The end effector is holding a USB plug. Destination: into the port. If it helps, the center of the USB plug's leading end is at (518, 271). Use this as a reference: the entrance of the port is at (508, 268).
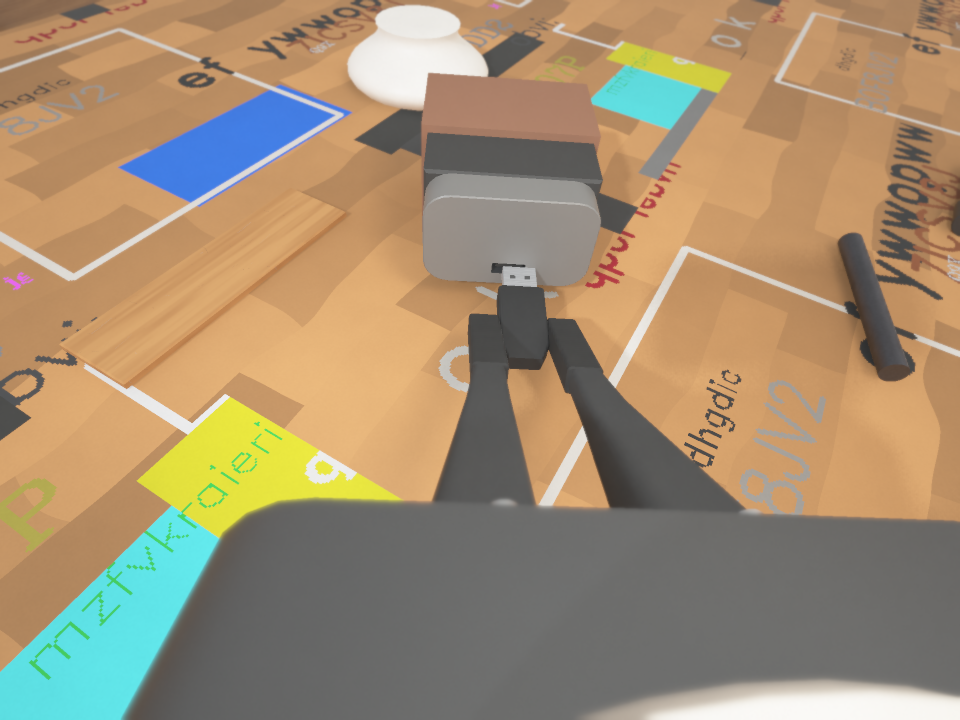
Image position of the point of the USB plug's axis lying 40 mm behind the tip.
(524, 354)
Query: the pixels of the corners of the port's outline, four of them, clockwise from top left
(492, 262), (525, 264), (523, 274), (490, 272)
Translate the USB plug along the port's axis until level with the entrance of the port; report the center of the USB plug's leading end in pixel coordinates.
(518, 271)
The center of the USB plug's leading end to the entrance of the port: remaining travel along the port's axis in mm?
0.1 mm
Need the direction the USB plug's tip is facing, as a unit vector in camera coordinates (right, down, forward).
[0.00, -0.77, 0.64]
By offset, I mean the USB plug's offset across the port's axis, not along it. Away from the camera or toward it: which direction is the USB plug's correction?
Toward the camera.
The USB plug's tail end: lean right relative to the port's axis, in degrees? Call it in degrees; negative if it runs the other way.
0
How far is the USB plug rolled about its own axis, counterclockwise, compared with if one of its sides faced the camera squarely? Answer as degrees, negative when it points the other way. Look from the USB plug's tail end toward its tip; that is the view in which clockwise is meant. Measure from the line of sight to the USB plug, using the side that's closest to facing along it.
-11
